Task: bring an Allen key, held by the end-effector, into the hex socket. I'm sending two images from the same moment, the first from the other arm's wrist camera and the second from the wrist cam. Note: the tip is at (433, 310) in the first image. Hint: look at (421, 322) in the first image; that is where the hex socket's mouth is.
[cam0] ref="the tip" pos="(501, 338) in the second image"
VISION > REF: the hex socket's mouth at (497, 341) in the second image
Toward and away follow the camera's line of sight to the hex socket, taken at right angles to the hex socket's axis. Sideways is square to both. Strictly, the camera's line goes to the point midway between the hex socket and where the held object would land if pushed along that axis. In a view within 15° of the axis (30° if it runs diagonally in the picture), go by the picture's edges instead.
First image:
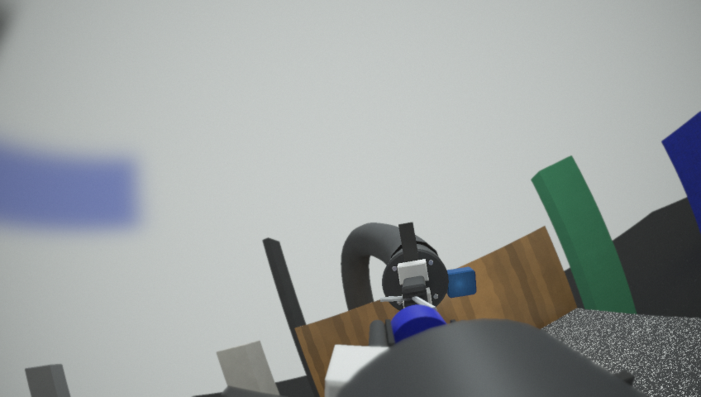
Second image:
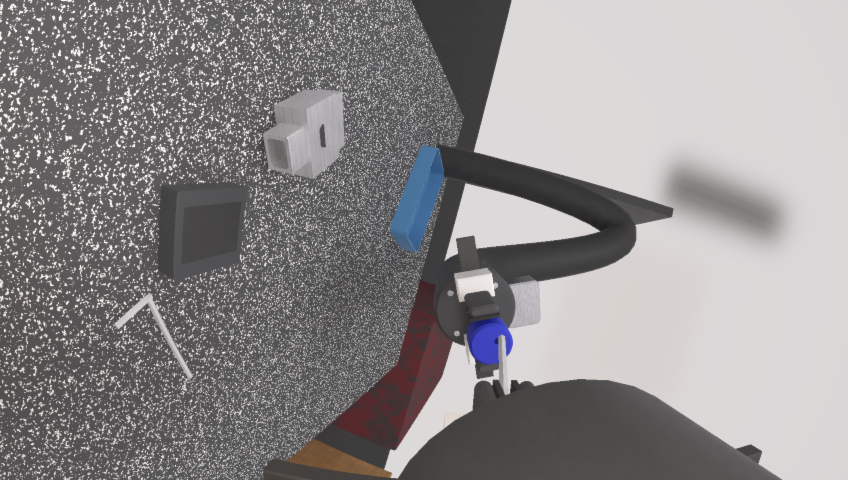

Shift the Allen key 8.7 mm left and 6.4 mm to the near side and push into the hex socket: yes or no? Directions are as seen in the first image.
No. Tilt the Allen key's rear end 5° right and 8° to the near side, pivoting on its tip. Twist it 4° counterclockwise, as seen from its rear end. Then make that move, and push it straight in.
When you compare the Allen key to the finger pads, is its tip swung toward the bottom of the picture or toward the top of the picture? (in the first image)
Up
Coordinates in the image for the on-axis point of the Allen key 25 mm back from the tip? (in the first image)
(425, 305)
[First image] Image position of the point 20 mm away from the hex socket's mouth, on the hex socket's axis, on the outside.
(415, 310)
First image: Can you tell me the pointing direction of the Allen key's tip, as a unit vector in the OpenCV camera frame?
[-0.06, -0.22, -0.97]
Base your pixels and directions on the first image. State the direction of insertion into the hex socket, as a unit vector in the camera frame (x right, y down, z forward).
[-0.06, -0.06, -1.00]
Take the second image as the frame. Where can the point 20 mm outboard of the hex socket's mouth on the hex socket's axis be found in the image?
(503, 353)
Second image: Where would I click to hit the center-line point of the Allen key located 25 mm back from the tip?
(502, 357)
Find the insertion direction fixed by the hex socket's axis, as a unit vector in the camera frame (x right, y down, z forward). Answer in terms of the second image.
[0.02, -0.09, 1.00]
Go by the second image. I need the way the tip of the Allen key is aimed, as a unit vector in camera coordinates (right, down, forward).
[0.18, -0.12, 0.98]
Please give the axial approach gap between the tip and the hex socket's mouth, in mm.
23.3
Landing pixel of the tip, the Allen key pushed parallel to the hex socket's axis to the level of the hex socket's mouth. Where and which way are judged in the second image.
(494, 324)
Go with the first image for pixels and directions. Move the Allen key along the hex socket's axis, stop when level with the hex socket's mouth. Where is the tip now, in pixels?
(443, 323)
